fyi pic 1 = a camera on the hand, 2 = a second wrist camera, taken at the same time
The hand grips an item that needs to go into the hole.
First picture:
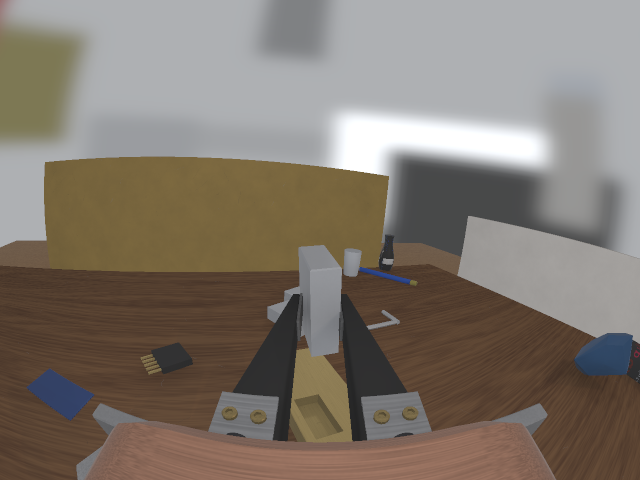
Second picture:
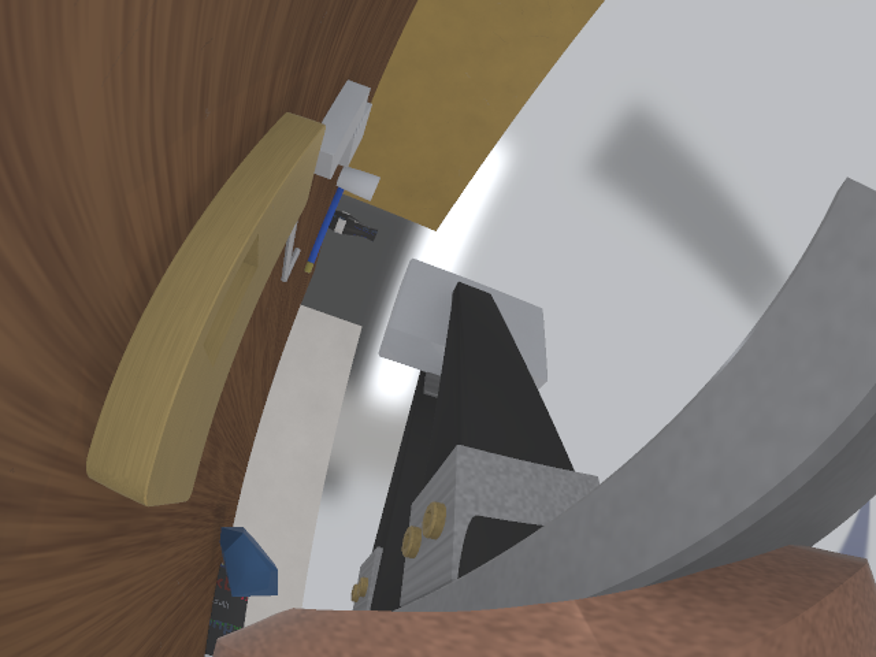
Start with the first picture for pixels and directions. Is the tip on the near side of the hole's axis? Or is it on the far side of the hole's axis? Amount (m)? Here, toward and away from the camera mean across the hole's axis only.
Far side, 0.019 m
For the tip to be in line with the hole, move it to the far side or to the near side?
Near side
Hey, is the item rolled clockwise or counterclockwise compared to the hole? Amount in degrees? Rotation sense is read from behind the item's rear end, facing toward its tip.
Clockwise, 11°
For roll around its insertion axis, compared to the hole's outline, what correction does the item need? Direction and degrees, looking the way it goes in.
Counterclockwise 11°
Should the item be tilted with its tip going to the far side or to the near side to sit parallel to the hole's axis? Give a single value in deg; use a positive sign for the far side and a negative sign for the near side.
-7
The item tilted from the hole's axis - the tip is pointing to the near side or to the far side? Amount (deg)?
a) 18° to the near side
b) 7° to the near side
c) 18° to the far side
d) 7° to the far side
d
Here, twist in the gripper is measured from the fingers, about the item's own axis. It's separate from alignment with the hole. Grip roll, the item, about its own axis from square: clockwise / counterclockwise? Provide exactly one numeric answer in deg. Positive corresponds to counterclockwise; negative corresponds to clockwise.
13
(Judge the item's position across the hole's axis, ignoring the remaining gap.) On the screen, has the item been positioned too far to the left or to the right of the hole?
It has been positioned too far to the left.
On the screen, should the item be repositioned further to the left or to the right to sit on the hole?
It should be repositioned further to the right.
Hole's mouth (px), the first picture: (317, 415)
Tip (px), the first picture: (318, 337)
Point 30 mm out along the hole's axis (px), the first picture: (322, 378)
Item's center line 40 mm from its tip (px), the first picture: (318, 272)
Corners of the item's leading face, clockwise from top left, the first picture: (302, 324), (323, 321), (336, 352), (312, 356)
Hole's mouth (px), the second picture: (233, 300)
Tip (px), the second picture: (394, 304)
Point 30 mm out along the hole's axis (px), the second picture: (340, 338)
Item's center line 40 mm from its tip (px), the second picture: (513, 346)
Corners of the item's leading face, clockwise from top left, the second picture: (410, 260), (388, 326), (378, 352), (399, 286)
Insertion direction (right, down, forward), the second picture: [-0.90, -0.32, -0.30]
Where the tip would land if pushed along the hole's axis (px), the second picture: (261, 255)
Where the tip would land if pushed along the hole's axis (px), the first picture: (312, 392)
